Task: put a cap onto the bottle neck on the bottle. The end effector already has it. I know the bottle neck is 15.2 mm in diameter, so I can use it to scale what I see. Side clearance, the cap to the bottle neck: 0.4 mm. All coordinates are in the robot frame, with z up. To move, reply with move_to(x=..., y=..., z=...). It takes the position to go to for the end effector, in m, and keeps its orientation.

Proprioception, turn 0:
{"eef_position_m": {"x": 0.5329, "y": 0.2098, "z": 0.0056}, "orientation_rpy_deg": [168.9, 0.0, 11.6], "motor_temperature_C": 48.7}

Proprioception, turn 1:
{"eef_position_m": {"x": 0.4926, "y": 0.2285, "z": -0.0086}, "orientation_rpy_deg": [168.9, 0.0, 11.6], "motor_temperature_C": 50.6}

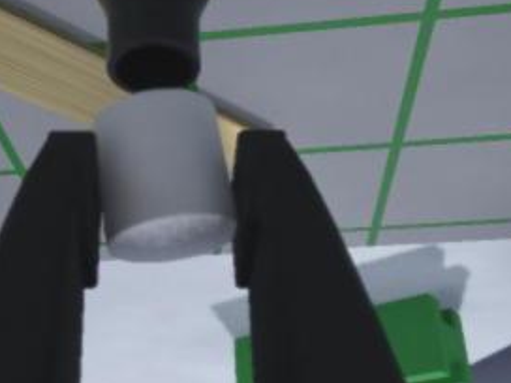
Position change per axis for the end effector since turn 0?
{"x": -0.0403, "y": 0.0187, "z": -0.0142}
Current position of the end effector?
{"x": 0.4926, "y": 0.2285, "z": -0.0086}
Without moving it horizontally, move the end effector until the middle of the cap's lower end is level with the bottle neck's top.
move_to(x=0.4926, y=0.2285, z=-0.0187)
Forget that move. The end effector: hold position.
move_to(x=0.4926, y=0.2285, z=-0.0086)
